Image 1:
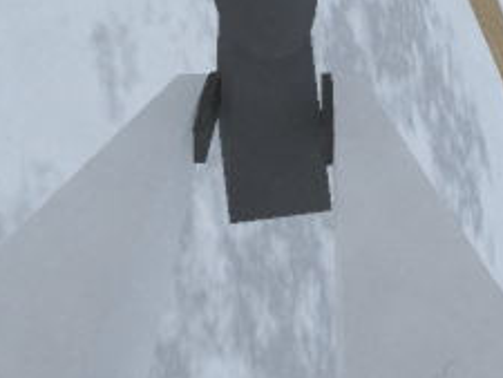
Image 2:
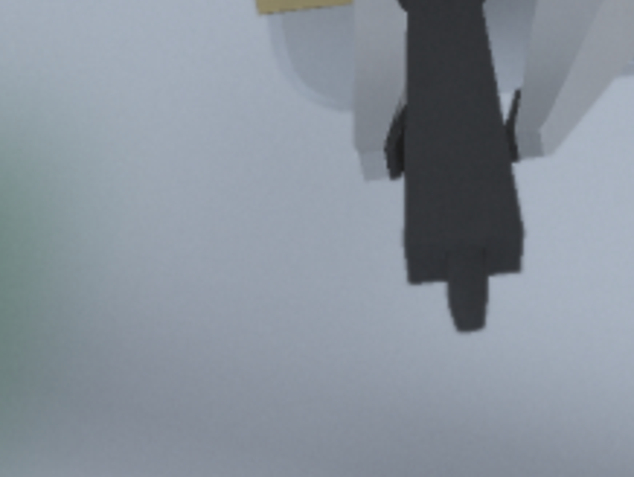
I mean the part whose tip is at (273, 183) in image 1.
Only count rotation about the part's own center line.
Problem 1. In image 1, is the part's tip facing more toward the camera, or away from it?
away
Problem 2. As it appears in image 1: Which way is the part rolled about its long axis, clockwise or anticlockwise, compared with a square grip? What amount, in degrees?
9 degrees anticlockwise
